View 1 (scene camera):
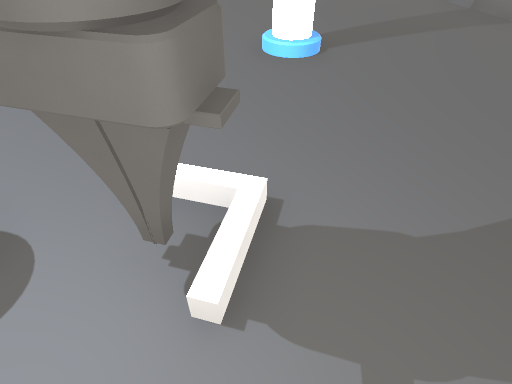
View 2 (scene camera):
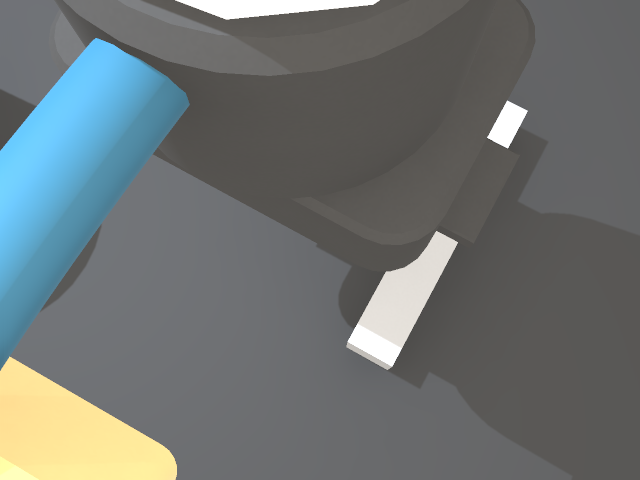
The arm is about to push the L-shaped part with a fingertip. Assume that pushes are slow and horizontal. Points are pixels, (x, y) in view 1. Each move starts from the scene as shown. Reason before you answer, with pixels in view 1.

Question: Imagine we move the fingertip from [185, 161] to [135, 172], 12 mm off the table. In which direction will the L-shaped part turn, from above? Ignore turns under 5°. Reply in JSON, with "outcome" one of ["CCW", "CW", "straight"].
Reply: Center of mass: [215, 211]
Looking along the push, its line passes 62 mm right of the center of mass.
Pushing on the right turns it counterclockwise.
Answer: {"outcome": "CCW"}

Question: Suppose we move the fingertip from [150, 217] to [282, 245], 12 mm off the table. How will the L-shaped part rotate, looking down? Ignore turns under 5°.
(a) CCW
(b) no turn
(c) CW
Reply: Center of mass: [215, 211]
Looking along the push, its line passes 18 mm right of the center of mass.
Pushing on the right turns it counterclockwise.
Answer: a

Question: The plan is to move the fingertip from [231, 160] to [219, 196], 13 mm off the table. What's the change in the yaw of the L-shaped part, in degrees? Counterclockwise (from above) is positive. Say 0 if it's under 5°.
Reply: Center of mass: [215, 211]
The line of the push goes through the center of mass.
That leaves almost no lever to turn it.
Answer: 0
